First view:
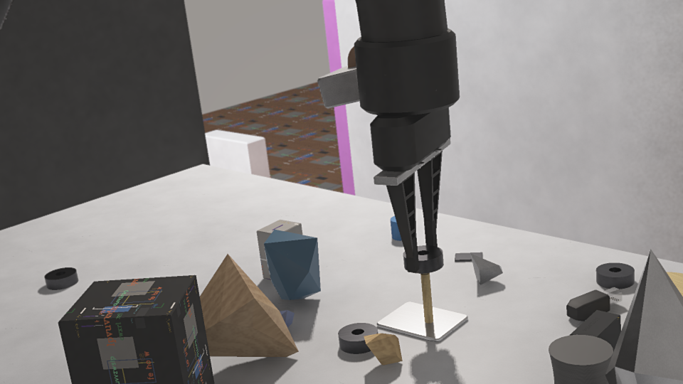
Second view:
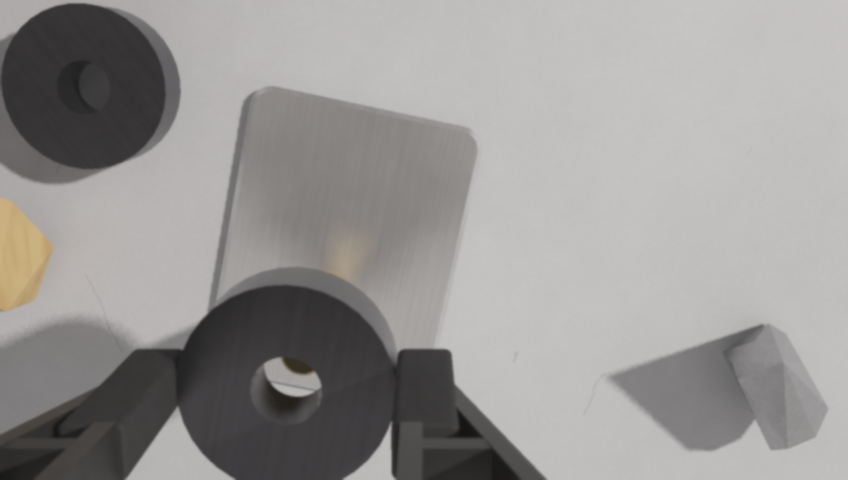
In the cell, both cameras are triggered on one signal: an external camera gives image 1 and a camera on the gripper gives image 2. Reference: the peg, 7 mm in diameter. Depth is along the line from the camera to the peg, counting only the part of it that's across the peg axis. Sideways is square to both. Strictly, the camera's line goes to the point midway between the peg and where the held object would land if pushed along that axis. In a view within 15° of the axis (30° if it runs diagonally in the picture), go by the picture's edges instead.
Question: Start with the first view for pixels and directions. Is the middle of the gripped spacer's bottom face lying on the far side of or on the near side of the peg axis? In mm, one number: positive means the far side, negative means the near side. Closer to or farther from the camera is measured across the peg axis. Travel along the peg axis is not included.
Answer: +0.2

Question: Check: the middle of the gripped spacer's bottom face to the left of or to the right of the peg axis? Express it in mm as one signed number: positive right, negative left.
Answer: -0.4

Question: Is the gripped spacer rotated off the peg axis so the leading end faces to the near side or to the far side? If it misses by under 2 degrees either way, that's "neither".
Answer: neither
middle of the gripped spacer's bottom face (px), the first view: (423, 265)
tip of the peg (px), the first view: (425, 272)
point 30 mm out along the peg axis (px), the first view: (421, 235)
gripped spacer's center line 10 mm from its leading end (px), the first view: (422, 253)
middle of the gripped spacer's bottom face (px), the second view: (297, 365)
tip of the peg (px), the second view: (302, 355)
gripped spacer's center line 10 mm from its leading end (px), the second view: (286, 389)
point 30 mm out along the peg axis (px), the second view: (268, 436)
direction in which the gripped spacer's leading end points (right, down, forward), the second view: [0.00, -0.20, 0.98]
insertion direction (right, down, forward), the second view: [0.00, -0.20, 0.98]
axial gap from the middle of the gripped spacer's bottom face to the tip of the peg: 5.6 mm
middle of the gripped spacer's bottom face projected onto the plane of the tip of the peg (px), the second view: (302, 352)
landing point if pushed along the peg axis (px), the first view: (424, 272)

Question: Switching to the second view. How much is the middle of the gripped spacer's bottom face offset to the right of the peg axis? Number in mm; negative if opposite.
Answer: -0.2
